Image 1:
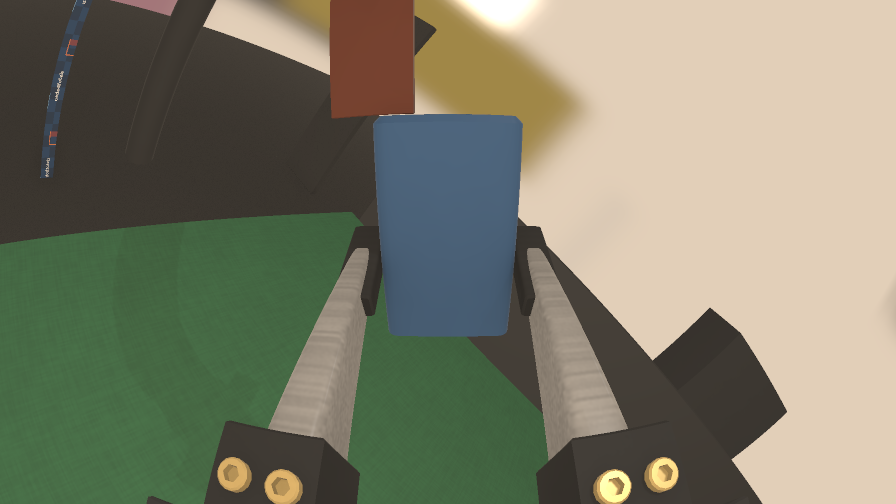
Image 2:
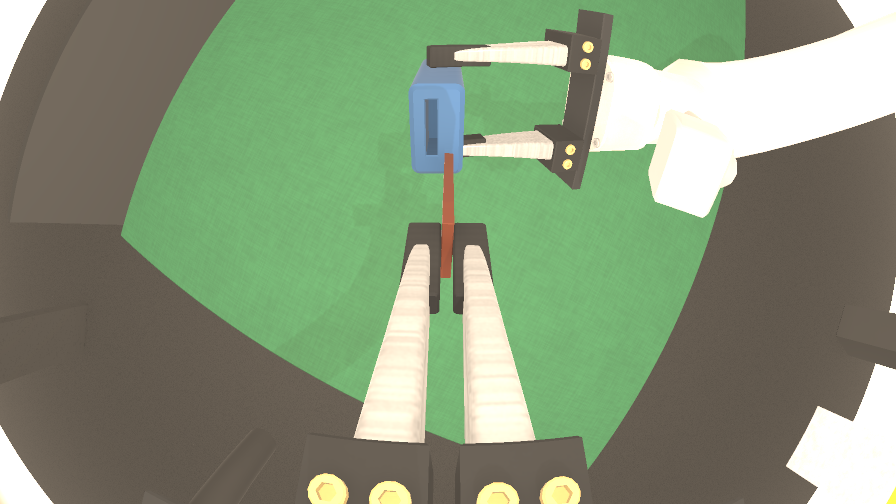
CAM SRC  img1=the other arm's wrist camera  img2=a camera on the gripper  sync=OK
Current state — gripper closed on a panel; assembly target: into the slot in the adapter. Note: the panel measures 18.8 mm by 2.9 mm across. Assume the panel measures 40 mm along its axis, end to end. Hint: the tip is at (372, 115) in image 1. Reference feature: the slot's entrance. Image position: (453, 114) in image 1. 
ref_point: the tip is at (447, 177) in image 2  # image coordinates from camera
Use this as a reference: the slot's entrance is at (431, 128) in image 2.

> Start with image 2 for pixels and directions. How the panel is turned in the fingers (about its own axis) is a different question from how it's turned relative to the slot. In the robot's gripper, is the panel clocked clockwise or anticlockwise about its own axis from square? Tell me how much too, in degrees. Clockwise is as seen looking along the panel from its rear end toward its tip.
1.7 degrees clockwise
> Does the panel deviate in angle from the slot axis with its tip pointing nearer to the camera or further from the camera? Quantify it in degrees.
0.1 degrees nearer
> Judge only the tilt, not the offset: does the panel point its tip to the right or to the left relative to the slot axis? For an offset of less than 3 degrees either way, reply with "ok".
ok
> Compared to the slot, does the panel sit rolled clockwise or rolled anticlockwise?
clockwise
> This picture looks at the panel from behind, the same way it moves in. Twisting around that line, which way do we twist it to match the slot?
Counterclockwise.
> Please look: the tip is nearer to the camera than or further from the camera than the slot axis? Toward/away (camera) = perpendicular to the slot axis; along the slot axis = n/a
further
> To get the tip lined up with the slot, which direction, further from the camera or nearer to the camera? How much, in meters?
0.0178 m nearer
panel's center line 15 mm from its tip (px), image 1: (371, 51)
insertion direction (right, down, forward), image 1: [0.00, 0.92, 0.40]
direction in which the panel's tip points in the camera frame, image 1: [0.00, 0.92, 0.40]
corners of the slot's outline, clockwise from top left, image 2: (425, 100), (437, 100), (437, 155), (426, 155)
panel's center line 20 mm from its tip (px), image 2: (447, 209)
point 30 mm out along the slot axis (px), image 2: (425, 170)
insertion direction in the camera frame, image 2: [0.01, -0.66, 0.75]
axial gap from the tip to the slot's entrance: 0.0002 m
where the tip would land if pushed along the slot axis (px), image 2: (447, 176)
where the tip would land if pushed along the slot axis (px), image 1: (372, 116)
